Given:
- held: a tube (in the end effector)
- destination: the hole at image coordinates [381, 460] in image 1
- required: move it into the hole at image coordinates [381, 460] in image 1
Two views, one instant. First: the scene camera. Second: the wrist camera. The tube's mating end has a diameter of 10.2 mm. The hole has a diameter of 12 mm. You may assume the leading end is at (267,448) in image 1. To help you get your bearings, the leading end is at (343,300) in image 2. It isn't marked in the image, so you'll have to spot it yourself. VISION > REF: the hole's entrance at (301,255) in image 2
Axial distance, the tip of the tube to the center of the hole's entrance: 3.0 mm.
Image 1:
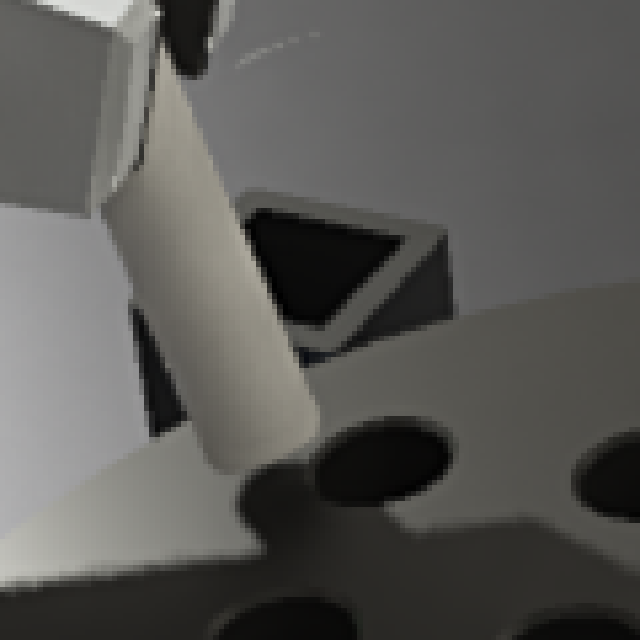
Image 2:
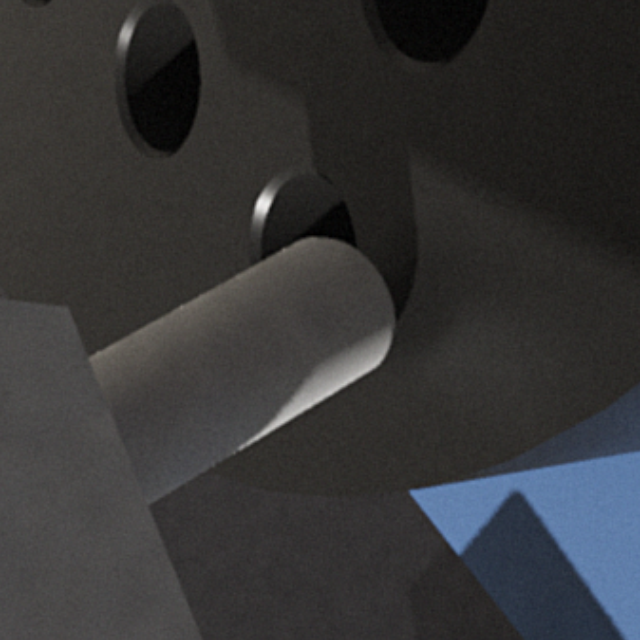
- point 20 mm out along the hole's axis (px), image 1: (333,256)
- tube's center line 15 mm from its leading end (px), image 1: (198,286)
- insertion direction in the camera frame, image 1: [0.21, 0.90, 0.39]
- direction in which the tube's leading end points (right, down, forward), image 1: [0.38, 0.92, 0.11]
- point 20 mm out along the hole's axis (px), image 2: (65,281)
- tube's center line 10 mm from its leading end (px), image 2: (239,360)
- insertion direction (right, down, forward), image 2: [0.92, -0.14, 0.38]
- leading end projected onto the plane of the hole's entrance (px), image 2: (378,296)
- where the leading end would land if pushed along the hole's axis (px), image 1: (275,477)

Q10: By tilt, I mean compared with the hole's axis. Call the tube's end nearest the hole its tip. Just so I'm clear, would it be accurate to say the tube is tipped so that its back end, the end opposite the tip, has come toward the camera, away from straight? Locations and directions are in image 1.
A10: No

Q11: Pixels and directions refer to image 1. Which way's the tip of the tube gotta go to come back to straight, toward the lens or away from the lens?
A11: Away

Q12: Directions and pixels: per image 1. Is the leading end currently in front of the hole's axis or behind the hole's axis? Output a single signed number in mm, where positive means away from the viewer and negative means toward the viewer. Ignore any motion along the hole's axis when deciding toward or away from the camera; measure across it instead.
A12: +1.4

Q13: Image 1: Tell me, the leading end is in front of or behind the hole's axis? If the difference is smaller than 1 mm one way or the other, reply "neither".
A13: behind

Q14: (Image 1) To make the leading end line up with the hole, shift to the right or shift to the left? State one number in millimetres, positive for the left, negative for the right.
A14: -9.0

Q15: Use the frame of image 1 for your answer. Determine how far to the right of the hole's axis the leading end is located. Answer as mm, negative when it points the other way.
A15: -9.0

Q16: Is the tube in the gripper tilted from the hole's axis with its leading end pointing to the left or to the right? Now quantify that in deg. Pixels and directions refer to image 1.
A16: 9° right

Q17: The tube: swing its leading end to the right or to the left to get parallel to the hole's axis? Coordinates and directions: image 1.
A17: left

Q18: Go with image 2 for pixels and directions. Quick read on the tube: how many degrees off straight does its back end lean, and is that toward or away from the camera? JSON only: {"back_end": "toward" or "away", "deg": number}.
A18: {"back_end": "toward", "deg": 5}

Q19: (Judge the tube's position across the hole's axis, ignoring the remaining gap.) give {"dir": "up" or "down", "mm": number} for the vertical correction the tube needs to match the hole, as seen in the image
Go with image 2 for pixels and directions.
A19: {"dir": "up", "mm": 3.5}
